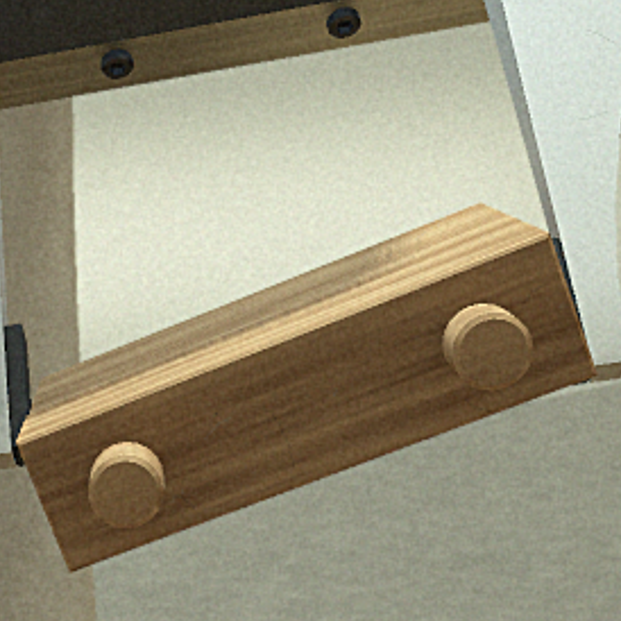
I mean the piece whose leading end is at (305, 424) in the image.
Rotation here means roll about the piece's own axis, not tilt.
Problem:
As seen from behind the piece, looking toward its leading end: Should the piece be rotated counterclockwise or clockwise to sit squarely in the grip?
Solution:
counterclockwise

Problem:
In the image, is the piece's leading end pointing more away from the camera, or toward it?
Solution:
toward

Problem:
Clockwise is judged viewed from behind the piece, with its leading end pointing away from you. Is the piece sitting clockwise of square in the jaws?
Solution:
yes

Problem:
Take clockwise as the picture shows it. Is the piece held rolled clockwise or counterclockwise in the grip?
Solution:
counterclockwise

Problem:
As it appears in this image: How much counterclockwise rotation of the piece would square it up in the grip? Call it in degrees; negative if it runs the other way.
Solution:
-13.1
